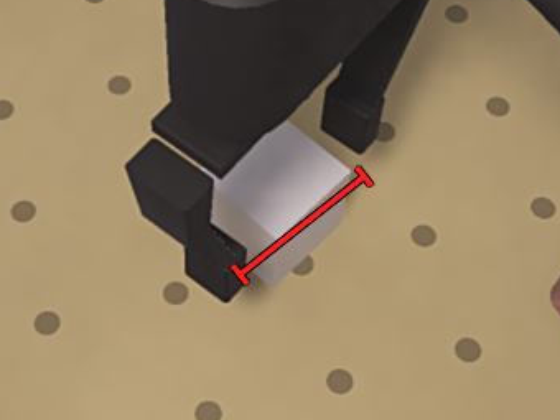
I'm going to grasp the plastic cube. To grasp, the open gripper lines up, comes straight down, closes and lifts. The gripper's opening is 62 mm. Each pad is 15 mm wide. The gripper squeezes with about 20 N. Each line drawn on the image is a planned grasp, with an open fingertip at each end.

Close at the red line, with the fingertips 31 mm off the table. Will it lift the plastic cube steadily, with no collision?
Yes
